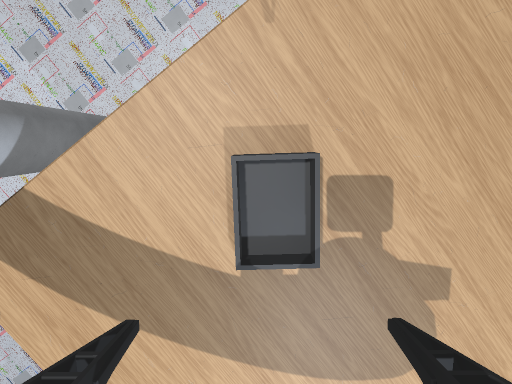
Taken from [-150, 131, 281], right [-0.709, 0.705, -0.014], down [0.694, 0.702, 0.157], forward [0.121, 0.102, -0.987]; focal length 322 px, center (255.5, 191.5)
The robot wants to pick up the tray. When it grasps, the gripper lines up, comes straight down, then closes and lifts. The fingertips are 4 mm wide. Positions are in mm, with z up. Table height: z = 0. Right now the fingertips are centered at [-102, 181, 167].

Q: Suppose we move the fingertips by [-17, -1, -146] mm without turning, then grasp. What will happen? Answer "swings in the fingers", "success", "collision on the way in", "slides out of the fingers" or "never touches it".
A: success

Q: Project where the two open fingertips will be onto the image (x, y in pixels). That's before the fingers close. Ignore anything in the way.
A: [217, 210] and [333, 209]

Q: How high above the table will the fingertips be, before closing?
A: 21 mm

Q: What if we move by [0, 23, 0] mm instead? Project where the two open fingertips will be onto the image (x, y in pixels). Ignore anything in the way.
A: [182, 362] and [425, 361]

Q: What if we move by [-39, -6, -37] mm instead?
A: [212, 221] and [411, 219]
